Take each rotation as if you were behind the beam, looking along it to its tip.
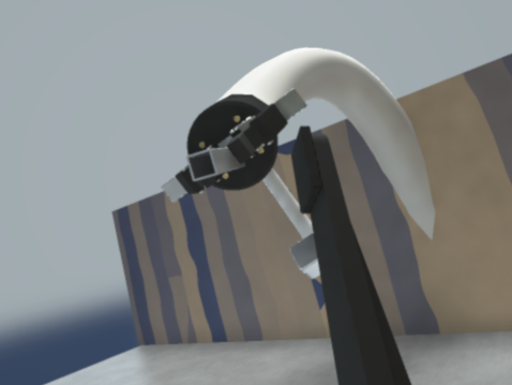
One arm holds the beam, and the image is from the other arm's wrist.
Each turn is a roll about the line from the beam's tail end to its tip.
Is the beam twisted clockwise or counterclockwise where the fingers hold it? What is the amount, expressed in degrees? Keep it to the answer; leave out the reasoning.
19 degrees counterclockwise
